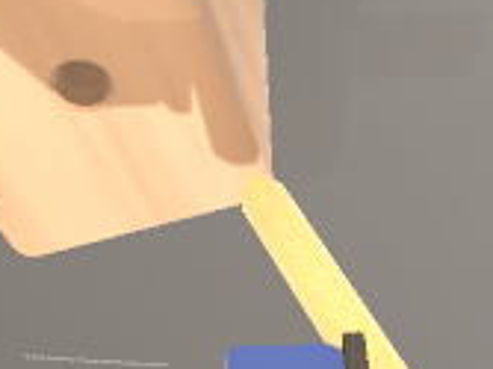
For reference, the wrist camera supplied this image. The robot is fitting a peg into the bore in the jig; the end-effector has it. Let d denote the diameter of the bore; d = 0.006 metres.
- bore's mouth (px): (81, 86)
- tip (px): (252, 181)
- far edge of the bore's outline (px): (82, 108)
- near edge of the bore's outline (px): (81, 62)
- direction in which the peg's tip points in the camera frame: [-0.40, -0.68, 0.62]
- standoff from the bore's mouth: 2.6 mm
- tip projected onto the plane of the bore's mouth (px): (251, 166)
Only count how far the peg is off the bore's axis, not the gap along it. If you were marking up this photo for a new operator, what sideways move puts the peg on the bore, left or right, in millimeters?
Left, 18.9 mm
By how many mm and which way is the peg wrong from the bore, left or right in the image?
18.9 mm right
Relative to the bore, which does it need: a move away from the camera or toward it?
toward
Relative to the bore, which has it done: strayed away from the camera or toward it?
away
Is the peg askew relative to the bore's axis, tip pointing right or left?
left
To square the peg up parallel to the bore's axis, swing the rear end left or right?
left
